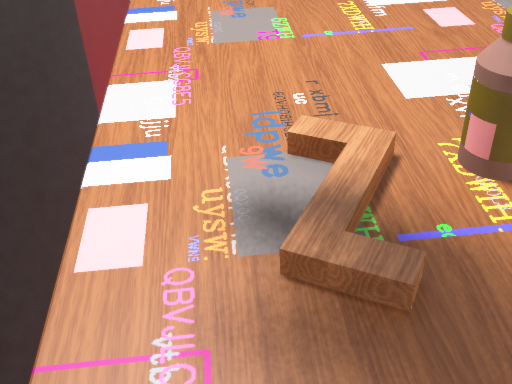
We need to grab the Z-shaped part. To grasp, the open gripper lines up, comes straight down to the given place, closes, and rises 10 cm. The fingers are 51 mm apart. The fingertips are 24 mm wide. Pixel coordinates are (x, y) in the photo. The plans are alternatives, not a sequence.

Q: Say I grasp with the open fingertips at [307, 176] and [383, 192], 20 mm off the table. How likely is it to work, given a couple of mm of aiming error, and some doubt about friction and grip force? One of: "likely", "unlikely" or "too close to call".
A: too close to call

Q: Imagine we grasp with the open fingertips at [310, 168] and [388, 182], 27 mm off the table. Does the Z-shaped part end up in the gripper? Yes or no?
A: No

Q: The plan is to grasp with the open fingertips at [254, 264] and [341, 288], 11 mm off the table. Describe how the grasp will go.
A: A finger hits the Z-shaped part on the way in.
